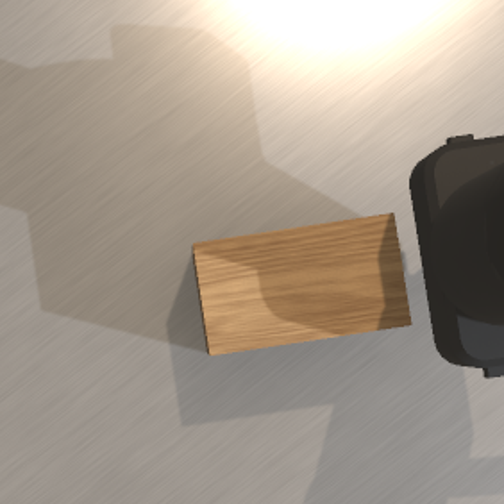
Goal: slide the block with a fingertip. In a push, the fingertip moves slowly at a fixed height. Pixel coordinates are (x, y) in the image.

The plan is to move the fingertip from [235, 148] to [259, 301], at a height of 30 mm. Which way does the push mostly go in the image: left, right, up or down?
down

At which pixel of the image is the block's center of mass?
[294, 287]

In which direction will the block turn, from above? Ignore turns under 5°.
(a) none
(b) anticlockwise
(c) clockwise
b
